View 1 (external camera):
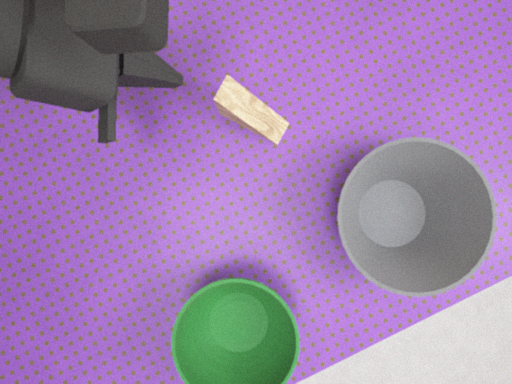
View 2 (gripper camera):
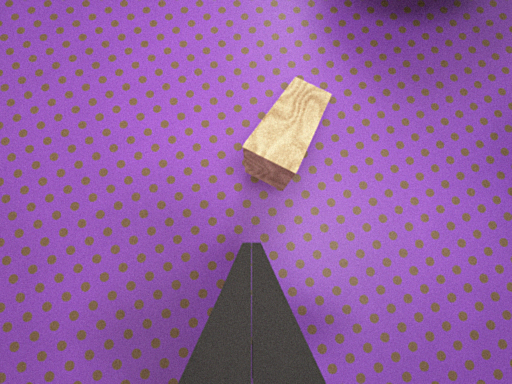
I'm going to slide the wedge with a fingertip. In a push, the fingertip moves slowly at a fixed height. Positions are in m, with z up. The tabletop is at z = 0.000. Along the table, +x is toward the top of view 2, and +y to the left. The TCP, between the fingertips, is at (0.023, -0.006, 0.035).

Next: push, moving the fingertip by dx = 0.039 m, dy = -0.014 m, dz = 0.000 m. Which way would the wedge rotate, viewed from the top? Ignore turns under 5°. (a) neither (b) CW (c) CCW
a

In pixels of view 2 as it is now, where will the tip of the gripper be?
(283, 165)

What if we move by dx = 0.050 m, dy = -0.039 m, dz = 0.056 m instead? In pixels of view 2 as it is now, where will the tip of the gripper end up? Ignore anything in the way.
(411, 61)

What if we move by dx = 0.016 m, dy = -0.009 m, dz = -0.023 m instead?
(268, 219)

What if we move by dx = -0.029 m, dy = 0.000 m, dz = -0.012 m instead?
(251, 316)
